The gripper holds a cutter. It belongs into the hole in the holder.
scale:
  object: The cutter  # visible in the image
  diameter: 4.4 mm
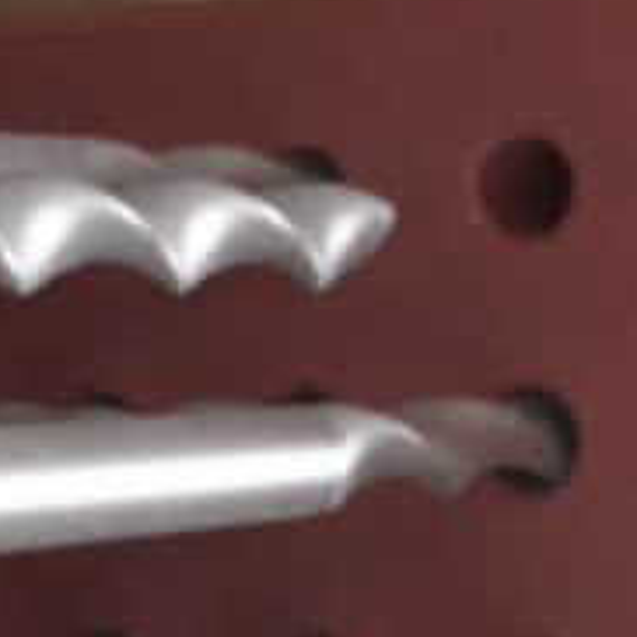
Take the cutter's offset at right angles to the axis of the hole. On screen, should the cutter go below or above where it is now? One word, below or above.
above
